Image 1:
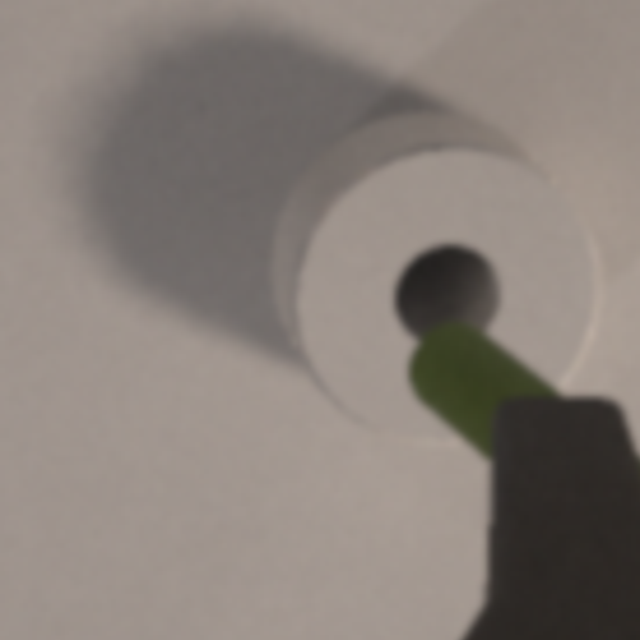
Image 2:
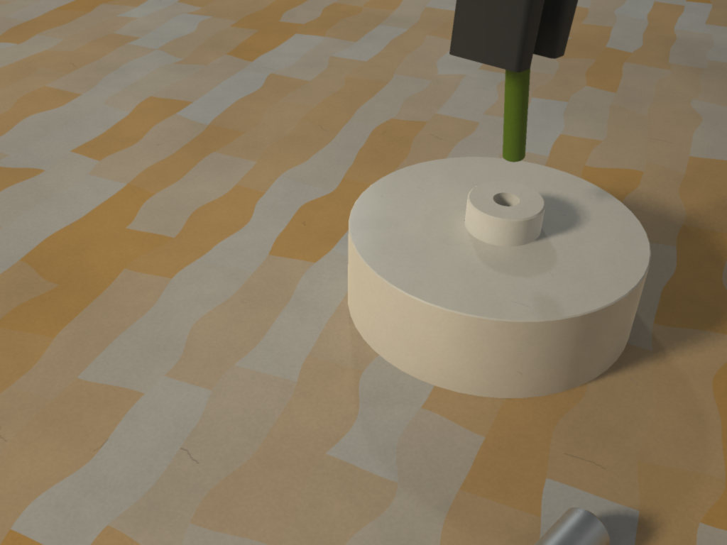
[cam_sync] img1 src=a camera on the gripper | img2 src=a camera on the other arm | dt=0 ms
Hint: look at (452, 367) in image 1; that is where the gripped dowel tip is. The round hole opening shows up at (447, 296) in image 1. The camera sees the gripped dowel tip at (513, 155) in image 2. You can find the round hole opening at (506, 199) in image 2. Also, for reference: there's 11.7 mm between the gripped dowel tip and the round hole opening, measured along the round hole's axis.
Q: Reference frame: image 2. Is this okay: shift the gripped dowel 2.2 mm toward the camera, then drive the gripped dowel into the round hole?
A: Not yet. Swing the gripped dowel's rear end 4.6 degrees right and 9.6 degrees away from the camera, pivoting on its tip. Then make that move, and guide it straight in.
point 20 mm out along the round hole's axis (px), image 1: (518, 401)
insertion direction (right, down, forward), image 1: [-0.15, -0.18, 0.97]
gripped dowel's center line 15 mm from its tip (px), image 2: (516, 103)
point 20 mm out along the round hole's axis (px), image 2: (516, 128)
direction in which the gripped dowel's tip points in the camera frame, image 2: [0.10, 0.72, 0.69]
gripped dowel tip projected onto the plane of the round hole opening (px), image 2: (507, 195)
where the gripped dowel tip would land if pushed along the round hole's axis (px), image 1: (414, 307)
